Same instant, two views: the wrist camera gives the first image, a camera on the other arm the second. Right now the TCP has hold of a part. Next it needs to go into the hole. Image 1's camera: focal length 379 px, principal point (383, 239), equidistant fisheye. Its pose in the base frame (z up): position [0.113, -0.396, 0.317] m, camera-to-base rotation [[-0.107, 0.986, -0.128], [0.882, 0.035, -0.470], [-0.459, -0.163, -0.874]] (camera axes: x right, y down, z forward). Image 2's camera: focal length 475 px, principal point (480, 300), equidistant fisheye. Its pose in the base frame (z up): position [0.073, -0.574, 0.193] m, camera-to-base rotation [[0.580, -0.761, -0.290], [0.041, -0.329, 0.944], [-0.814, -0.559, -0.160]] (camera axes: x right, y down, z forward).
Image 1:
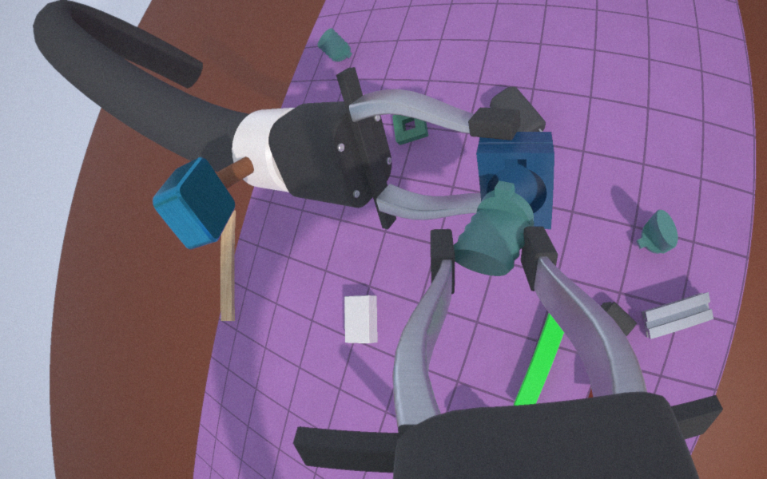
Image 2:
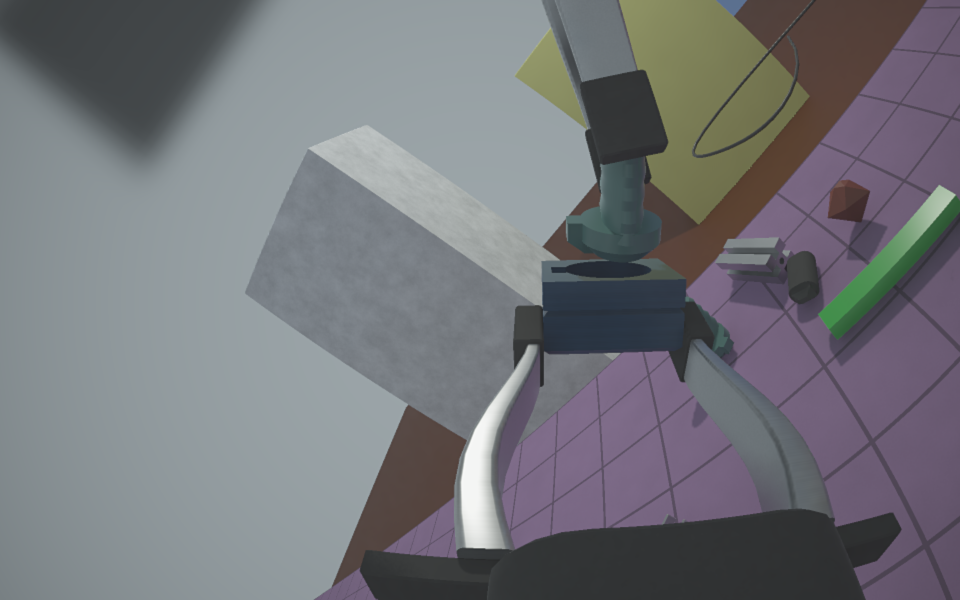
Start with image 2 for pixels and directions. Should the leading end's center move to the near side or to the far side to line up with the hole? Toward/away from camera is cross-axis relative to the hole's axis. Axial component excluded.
far side
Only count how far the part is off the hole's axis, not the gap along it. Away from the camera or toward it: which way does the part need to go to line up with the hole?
away
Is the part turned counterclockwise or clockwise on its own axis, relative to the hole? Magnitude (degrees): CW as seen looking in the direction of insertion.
clockwise, 0.9°
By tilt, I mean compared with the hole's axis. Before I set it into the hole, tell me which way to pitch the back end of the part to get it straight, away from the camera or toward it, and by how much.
Away from the camera by 16.1°
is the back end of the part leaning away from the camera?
no
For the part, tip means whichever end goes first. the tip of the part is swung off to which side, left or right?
left
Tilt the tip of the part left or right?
Right
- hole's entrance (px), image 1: (516, 193)
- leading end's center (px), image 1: (510, 207)
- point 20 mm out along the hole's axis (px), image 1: (515, 219)
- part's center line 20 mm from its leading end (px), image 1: (495, 233)
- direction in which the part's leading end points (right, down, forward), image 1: [0.55, -0.63, 0.55]
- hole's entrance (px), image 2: (607, 268)
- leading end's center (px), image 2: (619, 250)
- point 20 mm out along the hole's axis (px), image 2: (607, 209)
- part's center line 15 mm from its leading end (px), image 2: (621, 207)
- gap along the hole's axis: 6.7 mm
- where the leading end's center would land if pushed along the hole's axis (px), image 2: (619, 270)
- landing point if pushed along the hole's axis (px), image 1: (511, 199)
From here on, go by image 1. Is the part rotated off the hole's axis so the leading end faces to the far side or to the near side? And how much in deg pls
near side, 1.2°
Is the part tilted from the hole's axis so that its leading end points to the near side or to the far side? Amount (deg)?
near side, 1.2°
